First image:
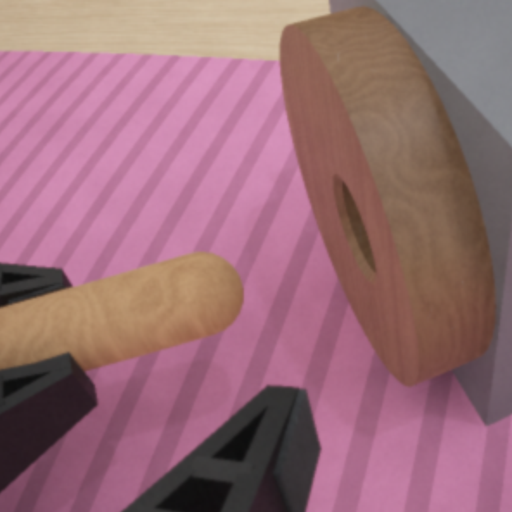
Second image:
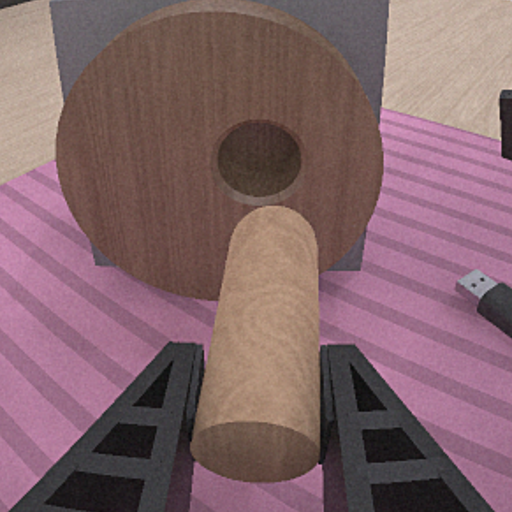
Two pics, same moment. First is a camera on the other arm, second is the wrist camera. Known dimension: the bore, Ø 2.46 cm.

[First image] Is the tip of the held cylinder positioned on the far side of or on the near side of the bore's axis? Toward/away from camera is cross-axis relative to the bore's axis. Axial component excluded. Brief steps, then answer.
The first image: tip at (241, 282), bore at (353, 229)
The second image: tip at (275, 224), bore at (259, 164)
Let g be the gap along the axis, d the offset away from the first image's camera, and s the offset downward in the first image
s ≈ 3.2 mm
In the first image it looks 28.8 mm out along the axis: 0.98 g + 0.18 d = 28.8
In the second image it looks 4.2 mm across the axis (right is positive): -0.65 d + 0.76 s = 4.2
Solving: g = 29.9 mm, d = -2.7 mm
Final answer: near side
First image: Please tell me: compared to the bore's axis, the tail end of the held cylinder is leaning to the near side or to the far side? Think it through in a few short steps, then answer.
Tip at (241, 282)
50 mm back along its center line: (46, 338)
If it were straight, that would be at (47, 347)
The difference has a component of 2.3 px to the far side
At about 1.28 px/mm, that's 2.3 / 1.28 = 1.8 mm
Its tail end leans asin(1.8 / 50) = 2° that way, so its tip points to the near side
Final answer: far side
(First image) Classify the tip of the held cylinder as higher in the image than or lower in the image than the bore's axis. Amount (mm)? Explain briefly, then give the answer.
Tip at (241, 282), bore at (353, 229)
Gap along the axis ≈ 29.8 mm
Pushed straight in, it lands at (359, 240)
Its miss has a component of 13.1 px toward the bottom of the picture
Scale that way ≈ 4.15 px/mm
Offset = 13.1 / 4.15 = 3.2 mm
Final answer: lower, 3.2 mm
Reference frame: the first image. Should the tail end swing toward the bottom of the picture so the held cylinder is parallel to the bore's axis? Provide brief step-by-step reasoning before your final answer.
Tip at (241, 282)
50 mm back along its center line: (46, 338)
If it were straight, that would be at (47, 347)
The difference has a component of 8.8 px toward the top of the picture
At about 4.29 px/mm, that's 8.8 / 4.29 = 2.1 mm
Its tail end leans asin(2.1 / 50) = 2° that way, so its tip points toward the bottom of the picture
Final answer: yes
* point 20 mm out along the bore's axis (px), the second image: (258, 202)
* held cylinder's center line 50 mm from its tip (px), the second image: (260, 396)
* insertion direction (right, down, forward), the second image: [0.07, -0.47, 0.88]
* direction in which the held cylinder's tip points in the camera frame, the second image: [0.12, -0.47, 0.87]
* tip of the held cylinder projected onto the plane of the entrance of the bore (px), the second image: (273, 164)
